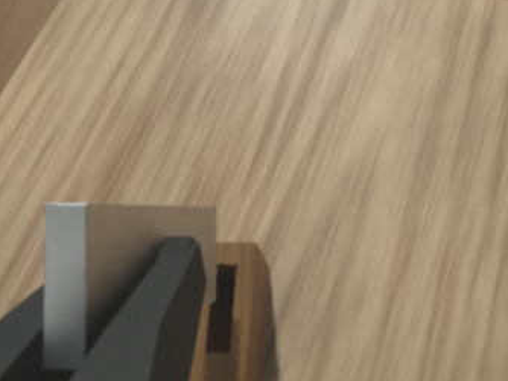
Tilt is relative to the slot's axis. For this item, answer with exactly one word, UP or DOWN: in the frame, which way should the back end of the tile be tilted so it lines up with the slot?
UP
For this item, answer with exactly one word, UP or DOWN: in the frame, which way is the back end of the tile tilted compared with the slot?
DOWN
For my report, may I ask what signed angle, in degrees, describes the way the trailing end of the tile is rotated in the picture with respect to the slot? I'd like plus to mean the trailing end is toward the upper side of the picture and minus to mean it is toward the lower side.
-21°
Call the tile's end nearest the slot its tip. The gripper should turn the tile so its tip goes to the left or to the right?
So the tip goes to the left.
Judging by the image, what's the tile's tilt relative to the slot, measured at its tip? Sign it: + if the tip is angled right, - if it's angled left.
2°
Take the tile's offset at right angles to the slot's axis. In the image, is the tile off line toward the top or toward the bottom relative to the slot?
Toward the top
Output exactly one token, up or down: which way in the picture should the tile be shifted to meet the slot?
down
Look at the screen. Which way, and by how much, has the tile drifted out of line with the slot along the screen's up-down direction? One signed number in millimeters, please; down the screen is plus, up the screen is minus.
-12.1 mm
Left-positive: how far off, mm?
2.4 mm
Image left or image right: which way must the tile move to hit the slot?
Image right
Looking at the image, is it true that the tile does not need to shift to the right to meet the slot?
No
